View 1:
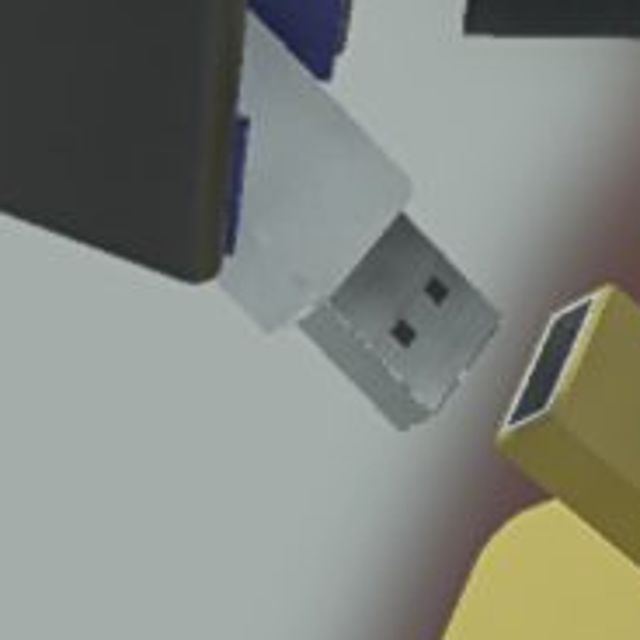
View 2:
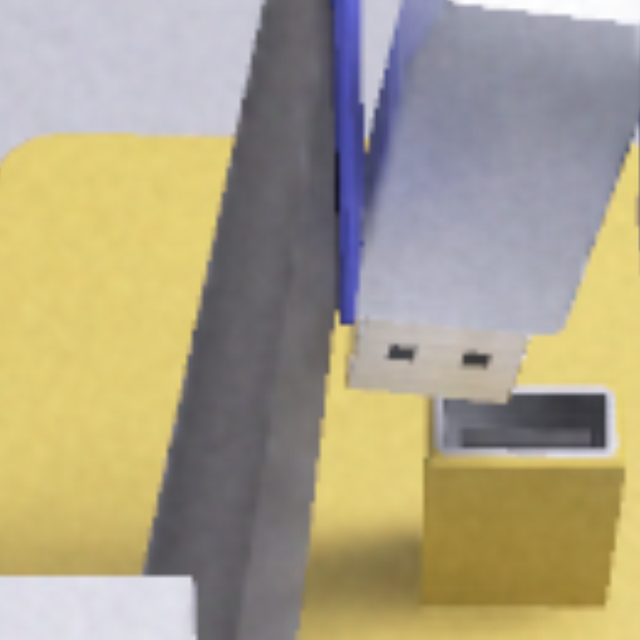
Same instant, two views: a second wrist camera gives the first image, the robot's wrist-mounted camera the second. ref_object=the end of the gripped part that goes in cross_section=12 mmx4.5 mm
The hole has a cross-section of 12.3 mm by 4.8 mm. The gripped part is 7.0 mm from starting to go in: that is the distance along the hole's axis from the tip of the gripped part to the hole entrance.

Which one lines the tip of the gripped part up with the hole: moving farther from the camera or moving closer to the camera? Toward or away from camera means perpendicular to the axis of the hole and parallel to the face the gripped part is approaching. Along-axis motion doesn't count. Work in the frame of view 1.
farther
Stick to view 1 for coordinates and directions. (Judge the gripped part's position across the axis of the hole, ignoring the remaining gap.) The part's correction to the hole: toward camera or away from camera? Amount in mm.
Away from camera, 4.9 mm.
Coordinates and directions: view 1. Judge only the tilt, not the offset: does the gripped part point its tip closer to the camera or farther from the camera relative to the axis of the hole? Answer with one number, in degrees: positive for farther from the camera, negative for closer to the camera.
-5.5
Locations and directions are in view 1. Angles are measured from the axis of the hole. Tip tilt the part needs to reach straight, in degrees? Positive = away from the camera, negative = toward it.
+5.5°
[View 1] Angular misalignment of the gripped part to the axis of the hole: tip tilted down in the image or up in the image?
down
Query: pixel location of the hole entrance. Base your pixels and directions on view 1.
[551, 361]
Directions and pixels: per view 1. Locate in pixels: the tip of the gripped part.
[453, 375]
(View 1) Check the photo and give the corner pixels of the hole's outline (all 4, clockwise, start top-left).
[555, 318], [594, 297], [546, 408], [506, 427]
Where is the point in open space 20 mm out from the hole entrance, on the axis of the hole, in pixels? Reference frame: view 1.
[364, 202]
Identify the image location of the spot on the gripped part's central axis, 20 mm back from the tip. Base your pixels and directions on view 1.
[273, 186]
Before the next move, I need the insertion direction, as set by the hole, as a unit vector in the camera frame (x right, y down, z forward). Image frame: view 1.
[0.76, 0.62, 0.18]
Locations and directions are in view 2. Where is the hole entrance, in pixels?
[526, 421]
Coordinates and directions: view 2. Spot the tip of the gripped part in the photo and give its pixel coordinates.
[427, 370]
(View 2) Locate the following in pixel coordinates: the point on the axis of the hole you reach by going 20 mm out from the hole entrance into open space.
[539, 274]
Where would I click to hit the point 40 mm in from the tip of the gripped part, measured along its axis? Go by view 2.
[528, 34]
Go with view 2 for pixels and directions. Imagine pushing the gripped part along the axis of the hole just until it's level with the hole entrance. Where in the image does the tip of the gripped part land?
[425, 419]
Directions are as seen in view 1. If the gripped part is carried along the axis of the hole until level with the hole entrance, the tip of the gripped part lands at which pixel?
[520, 431]
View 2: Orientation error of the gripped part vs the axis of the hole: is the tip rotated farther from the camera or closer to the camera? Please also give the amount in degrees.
closer, 0.8 degrees
